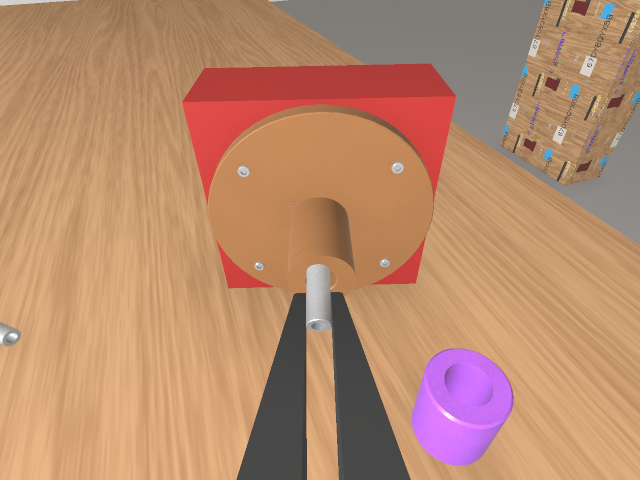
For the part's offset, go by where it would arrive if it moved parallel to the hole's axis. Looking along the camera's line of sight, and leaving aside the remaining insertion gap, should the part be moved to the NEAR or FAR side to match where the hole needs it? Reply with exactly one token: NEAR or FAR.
FAR
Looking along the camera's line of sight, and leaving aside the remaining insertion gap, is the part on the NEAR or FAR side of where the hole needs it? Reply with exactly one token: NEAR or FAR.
NEAR
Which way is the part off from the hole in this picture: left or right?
left
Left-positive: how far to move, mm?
-0.9 mm
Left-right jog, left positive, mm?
-0.9 mm
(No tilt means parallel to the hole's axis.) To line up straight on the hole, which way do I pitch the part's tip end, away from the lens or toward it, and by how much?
Away from the lens, 9°
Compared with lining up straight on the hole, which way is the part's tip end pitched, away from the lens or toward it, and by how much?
Toward the lens, 9°
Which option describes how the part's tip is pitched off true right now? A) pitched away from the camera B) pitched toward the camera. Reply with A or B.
B
